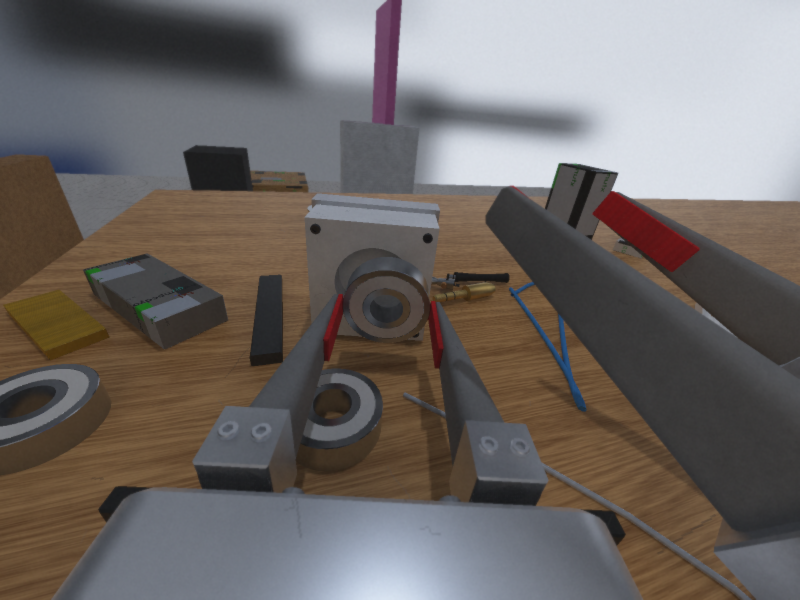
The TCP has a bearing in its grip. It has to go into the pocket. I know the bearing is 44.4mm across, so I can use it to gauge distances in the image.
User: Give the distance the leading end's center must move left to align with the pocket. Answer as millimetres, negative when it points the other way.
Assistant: 8.0
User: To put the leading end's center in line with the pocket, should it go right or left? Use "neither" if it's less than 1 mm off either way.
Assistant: Left
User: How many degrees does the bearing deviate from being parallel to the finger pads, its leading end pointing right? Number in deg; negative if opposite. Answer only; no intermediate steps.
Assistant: 0
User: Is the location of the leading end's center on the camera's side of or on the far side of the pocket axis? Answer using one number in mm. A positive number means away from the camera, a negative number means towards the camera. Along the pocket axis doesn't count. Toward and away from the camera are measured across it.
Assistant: -1.7
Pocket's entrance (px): (374, 285)
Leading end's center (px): (387, 294)
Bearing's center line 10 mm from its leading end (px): (386, 304)
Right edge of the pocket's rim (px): (413, 290)
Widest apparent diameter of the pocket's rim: 79 px
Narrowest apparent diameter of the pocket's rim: 69 px
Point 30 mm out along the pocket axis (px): (369, 313)
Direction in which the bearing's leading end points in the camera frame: [0.01, -0.53, 0.85]
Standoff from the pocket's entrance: 11.5 mm
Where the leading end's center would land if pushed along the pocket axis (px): (388, 284)
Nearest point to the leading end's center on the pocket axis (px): (372, 295)
